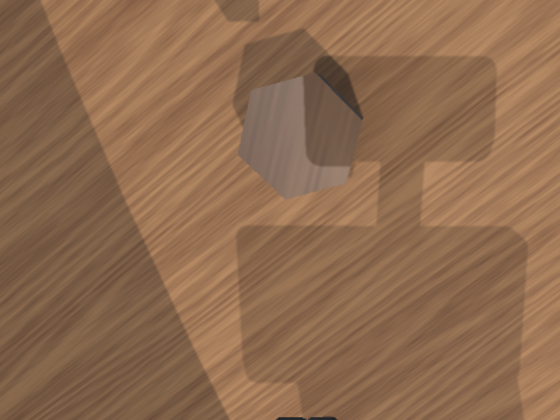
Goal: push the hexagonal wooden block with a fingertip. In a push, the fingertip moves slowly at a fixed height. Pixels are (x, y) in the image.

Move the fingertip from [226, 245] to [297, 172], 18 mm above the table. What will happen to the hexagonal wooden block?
It slides, and turns counterclockwise by about 20° (seen from above).
